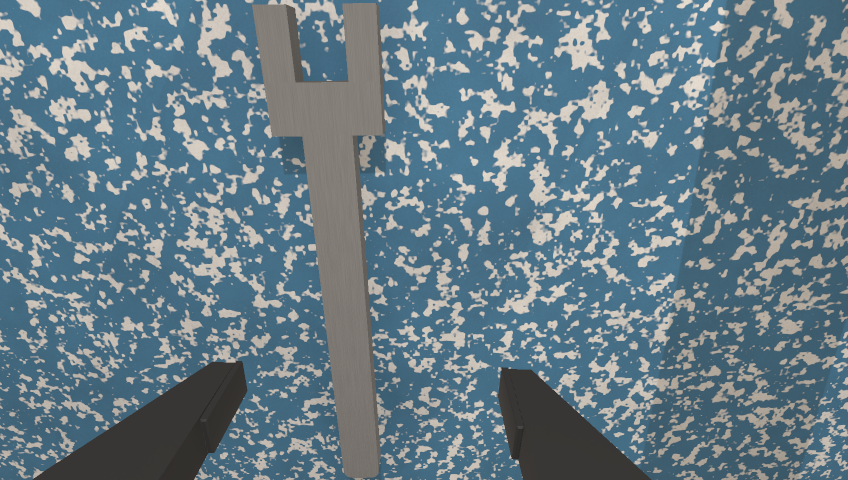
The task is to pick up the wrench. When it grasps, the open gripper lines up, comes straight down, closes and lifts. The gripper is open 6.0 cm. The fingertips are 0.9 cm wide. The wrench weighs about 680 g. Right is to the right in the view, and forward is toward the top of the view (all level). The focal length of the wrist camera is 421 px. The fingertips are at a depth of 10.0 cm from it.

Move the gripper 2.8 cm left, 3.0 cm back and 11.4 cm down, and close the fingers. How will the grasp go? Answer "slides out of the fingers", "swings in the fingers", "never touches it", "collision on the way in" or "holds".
holds

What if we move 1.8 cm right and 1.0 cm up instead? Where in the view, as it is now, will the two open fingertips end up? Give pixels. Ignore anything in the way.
(313, 407) and (592, 414)

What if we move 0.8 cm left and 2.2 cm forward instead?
(192, 295) and (470, 302)

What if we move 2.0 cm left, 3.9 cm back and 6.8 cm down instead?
(276, 337) and (419, 341)

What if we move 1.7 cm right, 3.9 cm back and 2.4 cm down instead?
(345, 421) and (529, 425)
